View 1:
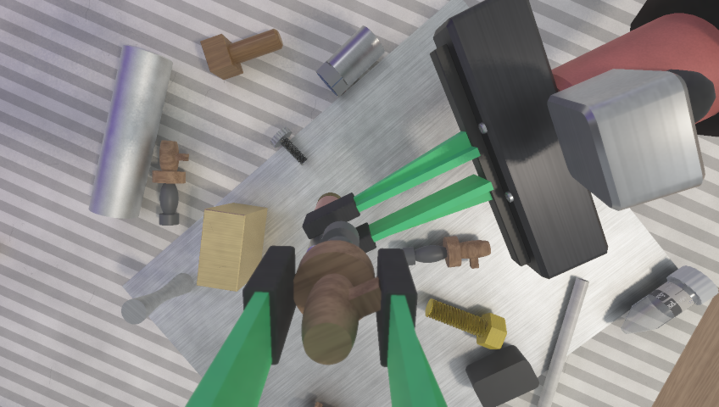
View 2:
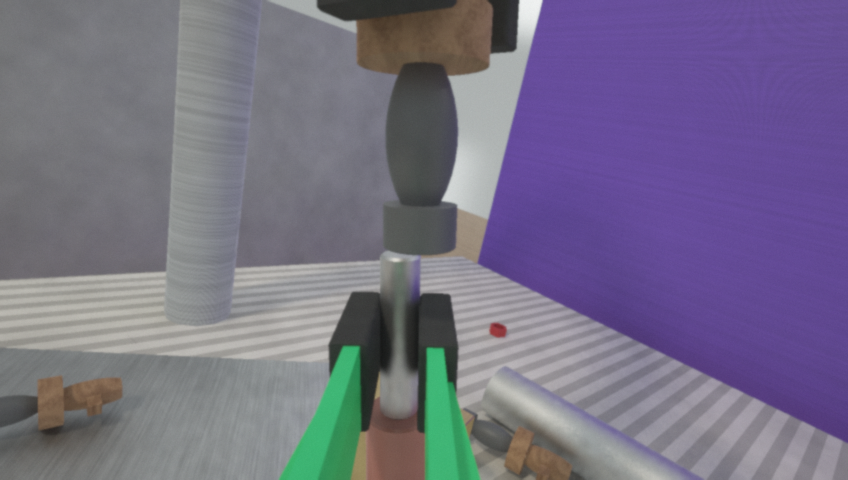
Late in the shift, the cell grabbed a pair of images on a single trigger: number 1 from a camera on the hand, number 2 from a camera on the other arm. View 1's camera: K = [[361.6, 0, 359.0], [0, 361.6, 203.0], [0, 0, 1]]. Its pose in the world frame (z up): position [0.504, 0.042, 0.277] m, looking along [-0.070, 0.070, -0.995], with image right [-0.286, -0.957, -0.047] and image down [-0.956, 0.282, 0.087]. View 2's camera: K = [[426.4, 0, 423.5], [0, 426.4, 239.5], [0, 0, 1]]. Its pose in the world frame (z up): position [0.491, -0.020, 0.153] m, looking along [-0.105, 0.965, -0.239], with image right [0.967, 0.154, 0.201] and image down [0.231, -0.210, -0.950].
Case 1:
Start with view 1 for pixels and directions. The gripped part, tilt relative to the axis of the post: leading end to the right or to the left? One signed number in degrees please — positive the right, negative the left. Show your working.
Leading end at (340, 238)
50 mm back along its center line: (333, 301)
If it were straight, that would be at (333, 301)
The difference has a component of 0.0 px to the right
At about 3.59 px/mm, that's 0.0 / 3.59 = 0.0 mm
Its rear end leans asin(0.0 / 50) = 0° that way
Answer: 0
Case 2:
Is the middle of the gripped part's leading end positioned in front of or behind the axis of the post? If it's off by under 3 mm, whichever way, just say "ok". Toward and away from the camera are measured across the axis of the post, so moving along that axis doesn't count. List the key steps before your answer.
View 1: leading end at (340, 238), post at (316, 256)
View 2: leading end at (419, 246), post at (400, 253)
Let g be the gap along the axis, d the offset away from view 1's camera, and s the offset to the right in view 1
s ≈ 8.4 mm
In view 1 it looks -9.5 mm out along the axis: 0.41 g + 0.91 d - 0.06 s = -9.5
In view 2 it looks 1.5 mm out along the axis: 0.97 g + 0.16 d - 0.19 s = 1.5
Solving: g = 5.2 mm, d = -12.2 mm
Answer: in front
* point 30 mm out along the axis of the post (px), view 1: (307, 290)
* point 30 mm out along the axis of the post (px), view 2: (402, 124)
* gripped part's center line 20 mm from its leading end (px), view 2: (421, 146)
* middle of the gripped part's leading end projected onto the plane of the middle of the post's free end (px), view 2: (419, 271)
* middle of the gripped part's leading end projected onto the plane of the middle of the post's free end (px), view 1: (341, 233)
